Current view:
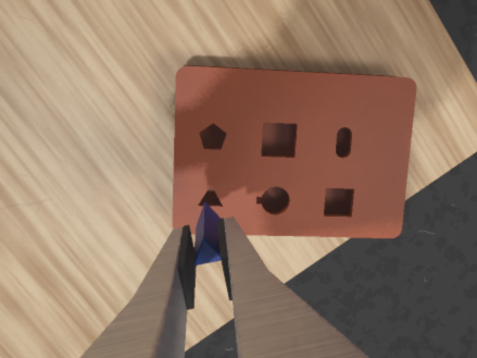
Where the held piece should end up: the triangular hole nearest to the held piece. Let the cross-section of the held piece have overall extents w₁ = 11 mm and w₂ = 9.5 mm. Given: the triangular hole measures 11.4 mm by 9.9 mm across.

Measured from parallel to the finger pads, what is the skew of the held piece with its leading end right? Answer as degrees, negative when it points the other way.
+1.7
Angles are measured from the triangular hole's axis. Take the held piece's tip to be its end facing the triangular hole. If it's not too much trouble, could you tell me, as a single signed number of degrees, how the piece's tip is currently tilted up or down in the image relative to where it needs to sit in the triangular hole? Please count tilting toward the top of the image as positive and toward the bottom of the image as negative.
+4.0°
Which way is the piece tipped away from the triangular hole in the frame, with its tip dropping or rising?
rising
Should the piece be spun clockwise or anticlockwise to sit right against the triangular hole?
clockwise
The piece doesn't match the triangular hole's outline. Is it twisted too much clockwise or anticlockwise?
anticlockwise
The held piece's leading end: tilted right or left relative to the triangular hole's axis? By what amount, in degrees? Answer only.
right, 0.7 deg
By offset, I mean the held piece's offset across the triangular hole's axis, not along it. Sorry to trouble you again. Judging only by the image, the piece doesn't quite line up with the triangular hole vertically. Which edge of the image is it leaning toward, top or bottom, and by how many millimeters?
Top, 0.8 mm
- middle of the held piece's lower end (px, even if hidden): [208, 215]
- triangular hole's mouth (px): [210, 199]
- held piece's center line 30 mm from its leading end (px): [207, 246]
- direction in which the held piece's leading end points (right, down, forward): [-0.08, -0.26, 0.96]
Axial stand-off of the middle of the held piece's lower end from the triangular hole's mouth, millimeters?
Hard to tell when looking along the axis: probably 25 to 51 mm. A side view would help.
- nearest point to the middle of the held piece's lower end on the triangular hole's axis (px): [211, 217]
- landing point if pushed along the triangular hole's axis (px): [208, 197]
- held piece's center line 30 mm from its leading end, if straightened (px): [208, 240]
